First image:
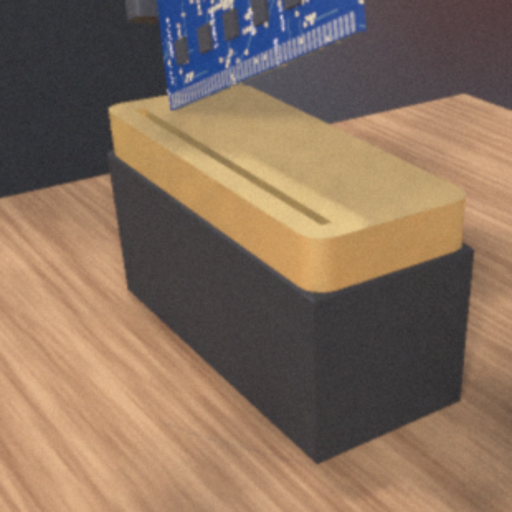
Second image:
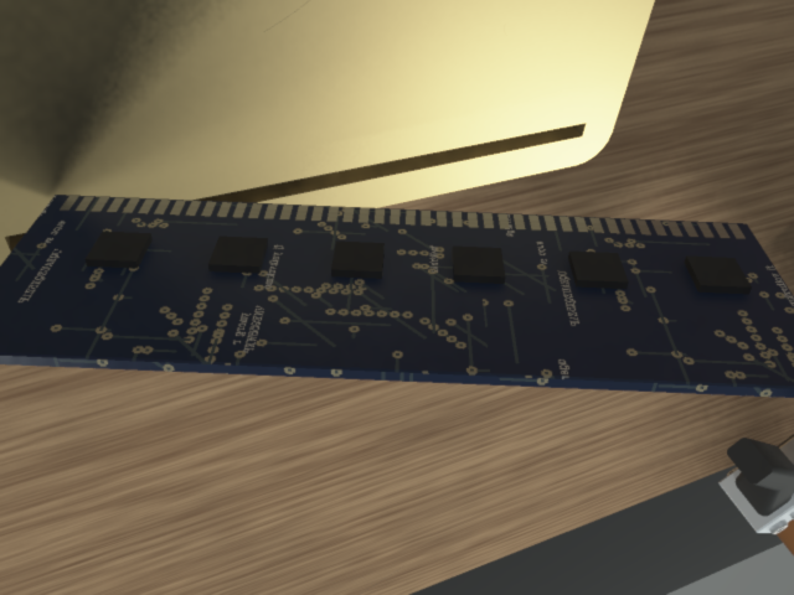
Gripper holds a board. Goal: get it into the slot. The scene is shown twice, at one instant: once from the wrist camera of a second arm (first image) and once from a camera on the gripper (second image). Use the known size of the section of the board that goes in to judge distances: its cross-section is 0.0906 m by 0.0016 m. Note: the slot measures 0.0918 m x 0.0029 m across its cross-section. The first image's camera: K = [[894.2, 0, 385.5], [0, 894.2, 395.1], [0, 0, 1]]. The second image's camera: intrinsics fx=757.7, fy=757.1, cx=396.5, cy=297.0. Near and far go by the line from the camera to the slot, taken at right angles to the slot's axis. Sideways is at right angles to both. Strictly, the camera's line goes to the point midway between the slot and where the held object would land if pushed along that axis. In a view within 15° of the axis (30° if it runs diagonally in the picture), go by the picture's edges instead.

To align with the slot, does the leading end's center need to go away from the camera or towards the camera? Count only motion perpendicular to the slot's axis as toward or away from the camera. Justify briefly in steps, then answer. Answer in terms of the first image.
The first image: leading end at (251, 78), slot at (220, 158)
The second image: leading end at (400, 213), slot at (330, 180)
Let g be the gap along the axis, d the offset away from the first image's camera, and s the offset to the right in the first image
s ≈ 8.6 mm
In the first image it looks 18.0 mm out along the axis: 0.94 g + 0.34 d - 0.01 s = 18.0
In the second image it looks 8.1 mm out along the axis: 0.67 g - 0.57 d - 0.47 s = 8.1
Solving: g = 18.9 mm, d = 0.9 mm
So: towards

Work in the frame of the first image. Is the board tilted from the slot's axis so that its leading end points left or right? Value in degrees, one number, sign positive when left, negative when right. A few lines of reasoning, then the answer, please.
Leading end at (251, 78)
10 mm back along its center line: (246, 33)
If it were straight, that would be at (249, 33)
The difference has a component of 2.0 px left
At about 4.39 px/mm, that's 2.0 / 4.39 = 0.5 mm
Its back end leans asin(0.5 / 10) = 3° that way, so its leading end points right
So: -3

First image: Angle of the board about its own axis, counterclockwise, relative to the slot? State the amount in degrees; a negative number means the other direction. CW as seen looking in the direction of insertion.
0

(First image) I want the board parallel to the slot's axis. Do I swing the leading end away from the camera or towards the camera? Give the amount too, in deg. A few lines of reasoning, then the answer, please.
If it were straight, the board would be seen about 75° from end-on
It's seen about 100° from end-on
Its back end leans 100 - 75 = 25° away from the camera, so its leading end points towards the camera
So: 25° away
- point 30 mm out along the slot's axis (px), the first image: (210, 29)
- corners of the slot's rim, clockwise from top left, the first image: (136, 111), (145, 109), (329, 220), (318, 223)
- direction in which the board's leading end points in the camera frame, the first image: [0.09, 0.98, 0.17]
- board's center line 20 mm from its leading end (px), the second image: (396, 306)
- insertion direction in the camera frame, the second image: [-0.38, -0.69, 0.61]
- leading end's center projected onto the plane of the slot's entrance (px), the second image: (351, 132)
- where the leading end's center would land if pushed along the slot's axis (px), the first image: (256, 156)
